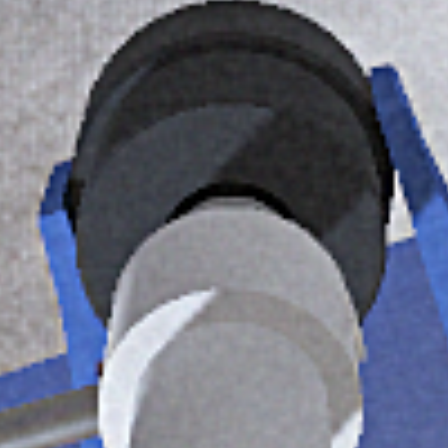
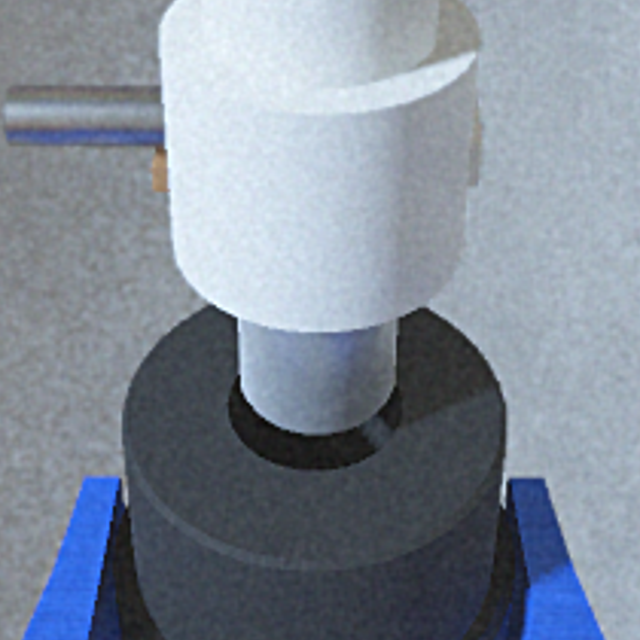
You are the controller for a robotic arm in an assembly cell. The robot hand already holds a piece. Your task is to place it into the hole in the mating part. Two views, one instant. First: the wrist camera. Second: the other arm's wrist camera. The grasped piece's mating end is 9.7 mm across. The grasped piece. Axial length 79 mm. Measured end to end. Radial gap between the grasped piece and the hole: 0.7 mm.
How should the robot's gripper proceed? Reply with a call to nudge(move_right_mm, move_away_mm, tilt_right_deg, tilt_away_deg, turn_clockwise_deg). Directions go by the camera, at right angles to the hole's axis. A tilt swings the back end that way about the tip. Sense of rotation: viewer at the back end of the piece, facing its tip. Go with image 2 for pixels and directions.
nudge(-0.1, -0.3, 0, 0, 0)
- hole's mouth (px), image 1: (231, 248)
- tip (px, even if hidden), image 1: (231, 253)
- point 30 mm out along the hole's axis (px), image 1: (229, 440)
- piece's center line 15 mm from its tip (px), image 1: (231, 340)
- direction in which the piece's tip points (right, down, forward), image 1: [-0.02, -0.26, 0.96]
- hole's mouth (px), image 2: (315, 402)
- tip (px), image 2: (317, 378)
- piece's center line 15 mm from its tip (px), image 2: (318, 184)
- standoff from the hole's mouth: 1.8 mm
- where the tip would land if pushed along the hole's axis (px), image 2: (317, 398)
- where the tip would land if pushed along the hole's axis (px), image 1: (232, 244)
